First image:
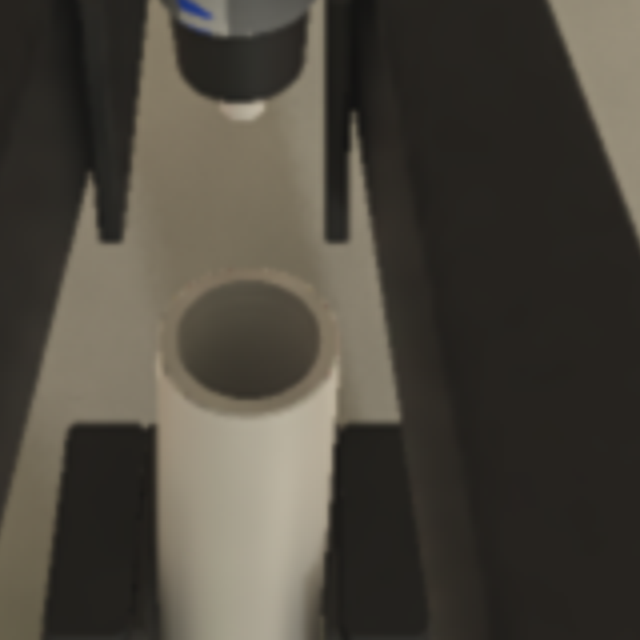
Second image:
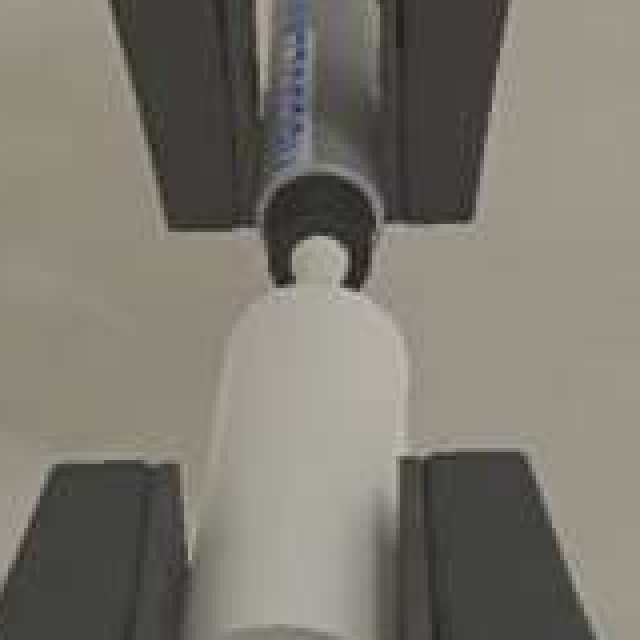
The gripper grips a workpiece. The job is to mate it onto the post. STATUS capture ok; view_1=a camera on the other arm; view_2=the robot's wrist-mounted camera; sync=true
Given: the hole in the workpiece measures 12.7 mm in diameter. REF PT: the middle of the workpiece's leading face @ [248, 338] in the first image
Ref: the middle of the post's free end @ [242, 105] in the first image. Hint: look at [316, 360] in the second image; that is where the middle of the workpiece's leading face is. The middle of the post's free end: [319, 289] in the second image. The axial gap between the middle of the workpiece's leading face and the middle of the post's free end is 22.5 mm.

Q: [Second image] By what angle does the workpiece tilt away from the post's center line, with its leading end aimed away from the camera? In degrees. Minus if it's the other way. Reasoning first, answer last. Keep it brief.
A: Leading end at [316, 360]
30 mm back along its center line: [297, 571]
If it were straight, that would be at [313, 571]
The difference has a component of 0.0 px further from the camera
At about 10.29 px/mm, that's 0.0 / 10.29 = 0.0 mm
Its tail end leans asin(0.0 / 30) = 0° that way
Answer: 0

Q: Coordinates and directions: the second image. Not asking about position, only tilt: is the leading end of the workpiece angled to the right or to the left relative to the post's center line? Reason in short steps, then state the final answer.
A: Leading end at [316, 360]
30 mm back along its center line: [297, 571]
If it were straight, that would be at [313, 571]
The difference has a component of 15.9 px to the left
At about 13.15 px/mm, that's 15.9 / 13.15 = 1.2 mm
Its tail end leans asin(1.2 / 30) = 2° that way, so its leading end points to the right
Answer: Right

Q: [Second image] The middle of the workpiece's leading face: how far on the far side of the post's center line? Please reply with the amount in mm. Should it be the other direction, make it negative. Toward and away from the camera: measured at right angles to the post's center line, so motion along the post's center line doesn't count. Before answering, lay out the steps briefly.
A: The second image: leading end at [316, 360], post at [319, 289]
The first image: leading end at [248, 338], post at [242, 105]
Let g be the gap along the axis, d the offset away from the second image's camera, and s the offset to the right in the second image
s ≈ -0.1 mm
In the second image it looks 6.3 mm out along the axis: 0.5 g + 0.86 d = 6.3
In the first image it looks 19.9 mm out along the axis: 0.7 g - 0.71 d = 19.9
Solving: g = 22.6 mm, d = -5.8 mm
Answer: -5.8
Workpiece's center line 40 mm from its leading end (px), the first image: [240, 603]
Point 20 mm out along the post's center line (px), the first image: [247, 266]
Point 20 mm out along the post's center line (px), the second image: [317, 399]
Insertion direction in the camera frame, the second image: [-0.01, -0.59, 0.81]
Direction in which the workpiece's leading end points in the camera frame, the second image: [0.03, -0.58, 0.81]
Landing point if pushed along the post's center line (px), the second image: [318, 238]
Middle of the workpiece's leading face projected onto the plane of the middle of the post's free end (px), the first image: [243, 157]

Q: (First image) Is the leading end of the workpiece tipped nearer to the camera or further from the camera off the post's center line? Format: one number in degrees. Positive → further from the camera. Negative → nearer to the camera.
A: 0
